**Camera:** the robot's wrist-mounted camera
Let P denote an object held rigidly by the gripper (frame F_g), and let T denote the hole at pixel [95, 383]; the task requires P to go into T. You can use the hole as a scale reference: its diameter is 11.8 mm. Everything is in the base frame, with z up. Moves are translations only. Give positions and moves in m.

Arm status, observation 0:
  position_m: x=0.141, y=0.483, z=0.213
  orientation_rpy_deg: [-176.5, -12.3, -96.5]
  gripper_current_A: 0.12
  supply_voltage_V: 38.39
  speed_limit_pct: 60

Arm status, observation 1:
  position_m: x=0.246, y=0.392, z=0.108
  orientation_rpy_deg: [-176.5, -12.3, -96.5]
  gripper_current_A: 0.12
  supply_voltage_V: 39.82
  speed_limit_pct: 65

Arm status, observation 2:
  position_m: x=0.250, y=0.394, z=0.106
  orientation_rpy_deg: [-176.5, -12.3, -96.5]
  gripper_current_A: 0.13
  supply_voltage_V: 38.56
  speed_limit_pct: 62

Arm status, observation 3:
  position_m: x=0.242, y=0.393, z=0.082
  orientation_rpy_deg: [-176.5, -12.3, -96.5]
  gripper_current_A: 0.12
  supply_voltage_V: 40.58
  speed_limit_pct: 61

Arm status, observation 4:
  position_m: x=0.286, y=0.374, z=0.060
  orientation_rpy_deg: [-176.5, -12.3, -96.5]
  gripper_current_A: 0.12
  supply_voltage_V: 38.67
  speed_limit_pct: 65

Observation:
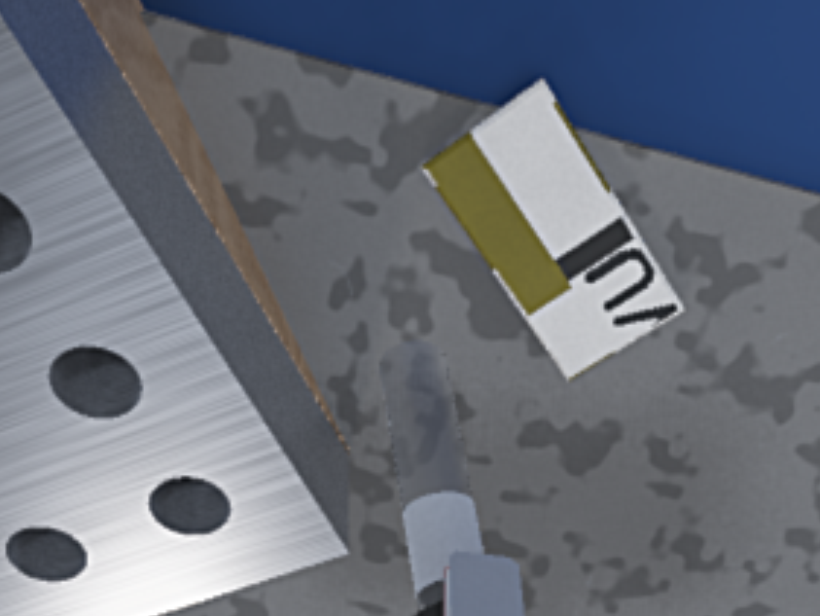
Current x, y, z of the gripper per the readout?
x=0.286, y=0.374, z=0.060
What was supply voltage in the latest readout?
38.67 V
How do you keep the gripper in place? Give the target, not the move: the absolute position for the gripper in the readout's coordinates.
x=0.286, y=0.374, z=0.060
